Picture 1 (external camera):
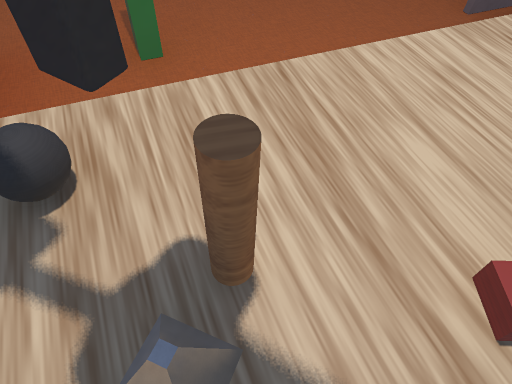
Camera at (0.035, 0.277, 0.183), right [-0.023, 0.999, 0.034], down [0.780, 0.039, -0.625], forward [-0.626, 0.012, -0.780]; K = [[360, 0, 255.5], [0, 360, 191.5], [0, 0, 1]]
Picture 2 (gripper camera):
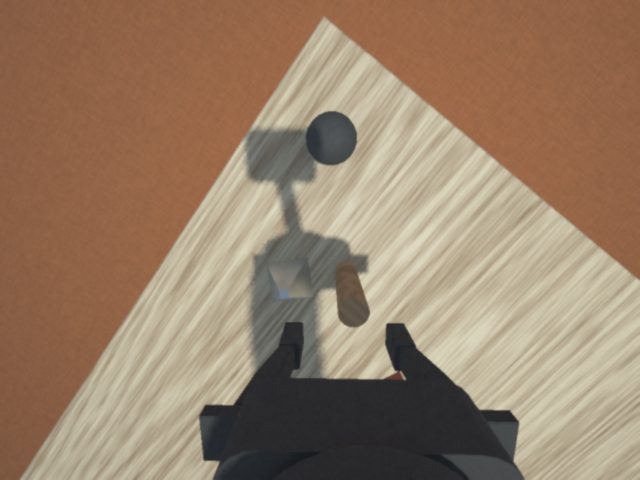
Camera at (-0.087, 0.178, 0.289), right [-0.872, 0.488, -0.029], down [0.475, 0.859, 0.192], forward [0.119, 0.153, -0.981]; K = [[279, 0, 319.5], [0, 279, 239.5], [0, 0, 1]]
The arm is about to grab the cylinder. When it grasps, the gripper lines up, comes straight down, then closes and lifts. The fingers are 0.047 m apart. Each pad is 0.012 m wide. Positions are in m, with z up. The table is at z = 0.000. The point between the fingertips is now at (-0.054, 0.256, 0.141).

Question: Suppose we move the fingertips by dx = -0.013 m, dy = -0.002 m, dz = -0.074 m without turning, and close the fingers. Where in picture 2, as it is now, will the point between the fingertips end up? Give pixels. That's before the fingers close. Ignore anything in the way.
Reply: (351, 278)

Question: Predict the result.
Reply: A finger catches its edge, and pushes it aside.
